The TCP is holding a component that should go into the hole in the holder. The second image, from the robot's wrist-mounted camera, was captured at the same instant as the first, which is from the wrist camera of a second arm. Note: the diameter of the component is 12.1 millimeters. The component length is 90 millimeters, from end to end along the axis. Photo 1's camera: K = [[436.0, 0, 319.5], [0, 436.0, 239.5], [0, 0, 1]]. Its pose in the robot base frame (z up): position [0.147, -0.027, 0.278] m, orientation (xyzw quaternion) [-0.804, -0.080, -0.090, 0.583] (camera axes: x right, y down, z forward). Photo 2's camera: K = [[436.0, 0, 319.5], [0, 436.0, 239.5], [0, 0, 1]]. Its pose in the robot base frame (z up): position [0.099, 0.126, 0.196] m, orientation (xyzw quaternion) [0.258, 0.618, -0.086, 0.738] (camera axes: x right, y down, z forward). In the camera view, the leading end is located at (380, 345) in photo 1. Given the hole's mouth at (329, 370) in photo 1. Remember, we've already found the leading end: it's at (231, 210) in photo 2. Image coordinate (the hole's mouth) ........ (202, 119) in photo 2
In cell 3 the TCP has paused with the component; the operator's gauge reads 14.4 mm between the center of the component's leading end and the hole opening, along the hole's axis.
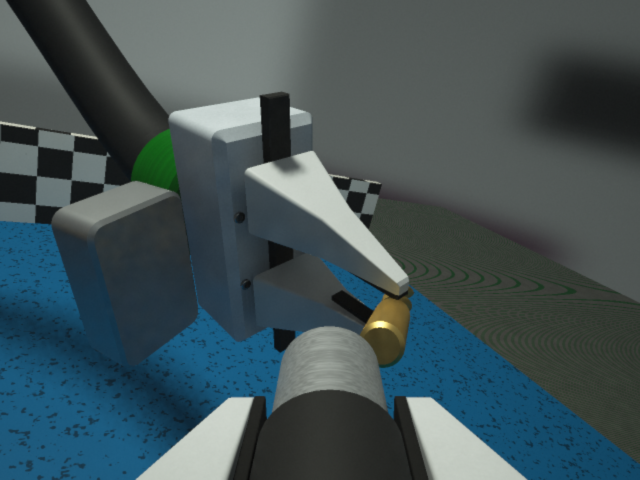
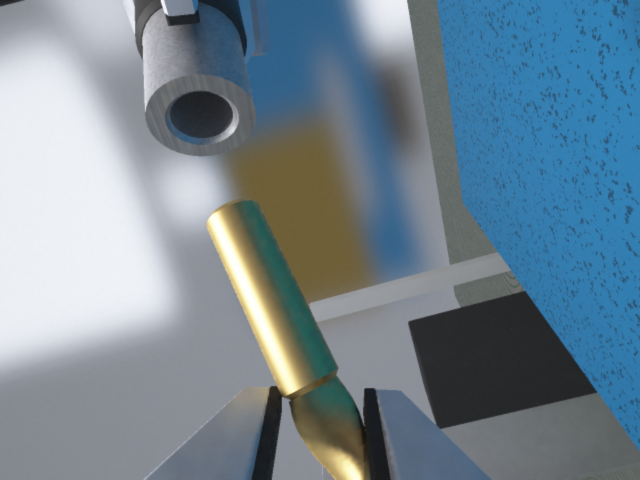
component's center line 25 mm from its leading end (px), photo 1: (388, 324)
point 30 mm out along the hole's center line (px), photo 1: (329, 312)
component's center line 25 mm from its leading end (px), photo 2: (279, 315)
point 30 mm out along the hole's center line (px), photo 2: (218, 243)
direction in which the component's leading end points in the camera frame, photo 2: [-0.44, -0.86, 0.24]
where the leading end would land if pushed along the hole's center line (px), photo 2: (223, 160)
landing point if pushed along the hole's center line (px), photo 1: (388, 378)
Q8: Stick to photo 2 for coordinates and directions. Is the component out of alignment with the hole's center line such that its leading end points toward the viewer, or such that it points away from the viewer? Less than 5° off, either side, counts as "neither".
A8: toward
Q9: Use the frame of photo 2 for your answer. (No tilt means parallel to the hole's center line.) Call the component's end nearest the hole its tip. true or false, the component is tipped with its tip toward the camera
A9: true
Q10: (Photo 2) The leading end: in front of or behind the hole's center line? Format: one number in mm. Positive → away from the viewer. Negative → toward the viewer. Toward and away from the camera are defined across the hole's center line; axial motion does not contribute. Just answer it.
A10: 13.0
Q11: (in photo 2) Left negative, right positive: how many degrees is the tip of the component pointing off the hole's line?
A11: -15.3°
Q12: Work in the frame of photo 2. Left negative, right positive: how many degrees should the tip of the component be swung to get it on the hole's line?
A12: 15.3°
